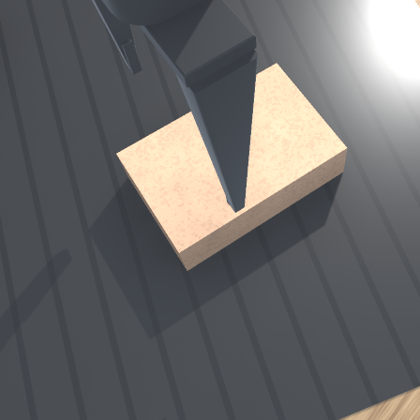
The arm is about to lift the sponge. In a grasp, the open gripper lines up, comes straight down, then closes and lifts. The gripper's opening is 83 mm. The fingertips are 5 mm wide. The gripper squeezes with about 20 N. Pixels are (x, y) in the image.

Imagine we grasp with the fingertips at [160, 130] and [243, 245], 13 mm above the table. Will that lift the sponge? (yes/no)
yes
